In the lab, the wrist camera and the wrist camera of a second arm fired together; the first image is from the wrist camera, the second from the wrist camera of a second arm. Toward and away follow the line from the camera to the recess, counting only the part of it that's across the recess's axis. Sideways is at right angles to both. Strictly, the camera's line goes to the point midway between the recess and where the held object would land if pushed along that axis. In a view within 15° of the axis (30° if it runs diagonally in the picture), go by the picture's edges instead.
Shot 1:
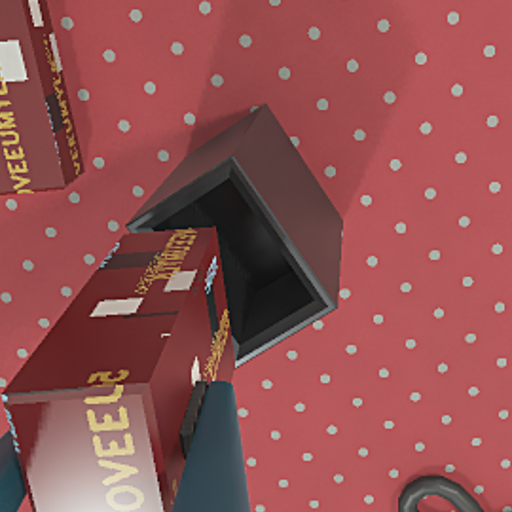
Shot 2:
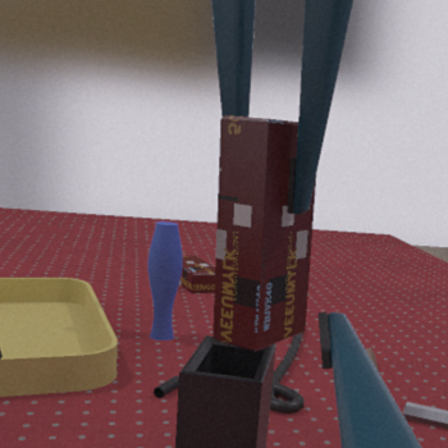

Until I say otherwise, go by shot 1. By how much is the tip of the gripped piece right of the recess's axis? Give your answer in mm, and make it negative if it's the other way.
-6.2
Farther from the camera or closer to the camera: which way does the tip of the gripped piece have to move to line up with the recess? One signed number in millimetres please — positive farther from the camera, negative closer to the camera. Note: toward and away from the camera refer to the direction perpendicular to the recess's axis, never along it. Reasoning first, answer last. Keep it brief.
Shot 1: tip at (182, 299), recess at (233, 268)
Shot 2: tip at (260, 336), recess at (231, 356)
Let g be the gap along the axis, d the offset away from shot 1's camera, and s the offset to the right in shot 1
s ≈ -6.2 mm
In shot 1 it looks 9.1 mm out along the axis: 0.35 g + 0.94 d + 0.05 s = 9.1
In shot 2 it looks 6.9 mm out along the axis: 0.94 g + 0.13 d + 0.33 s = 6.9
Solving: g = 8.6 mm, d = 6.8 mm
Answer: -6.8
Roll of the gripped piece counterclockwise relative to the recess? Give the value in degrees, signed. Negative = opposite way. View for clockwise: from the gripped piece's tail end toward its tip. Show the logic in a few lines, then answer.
Across its tip, its midline runs from (142, 302) to (221, 296)
Matched to the recess, that would run from (150, 319) to (214, 279)
So it's rolled about 28° clockwise
Answer: -28
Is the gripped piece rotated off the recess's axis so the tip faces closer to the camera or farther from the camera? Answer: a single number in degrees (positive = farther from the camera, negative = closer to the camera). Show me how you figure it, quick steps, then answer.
Tip at (182, 299)
50 mm back along its center line: (127, 426)
If it were straight, that would be at (114, 430)
The difference has a component of 8.2 px closer to the camera
At about 6.32 px/mm, that's 8.2 / 6.32 = 1.3 mm
Its tail end leans asin(1.3 / 50) = 1° that way, so its tip points farther from the camera
Answer: +1
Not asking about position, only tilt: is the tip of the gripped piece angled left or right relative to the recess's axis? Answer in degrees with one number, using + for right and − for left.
-1
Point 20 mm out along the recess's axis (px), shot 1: (218, 305)
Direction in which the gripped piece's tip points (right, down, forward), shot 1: [-0.04, -0.41, 0.91]
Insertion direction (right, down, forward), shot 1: [0.00, -0.42, 0.91]
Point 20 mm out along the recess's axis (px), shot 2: (236, 297)
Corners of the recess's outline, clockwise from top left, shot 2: (213, 339), (265, 345), (253, 376), (193, 368)
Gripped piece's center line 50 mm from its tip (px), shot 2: (269, 179)
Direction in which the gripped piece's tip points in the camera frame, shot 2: [-0.08, 0.96, 0.26]
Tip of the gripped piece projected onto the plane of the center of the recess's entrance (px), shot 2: (258, 361)
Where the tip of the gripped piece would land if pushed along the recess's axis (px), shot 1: (190, 284)
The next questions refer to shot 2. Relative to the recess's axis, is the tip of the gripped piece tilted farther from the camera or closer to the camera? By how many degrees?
Closer, 1°
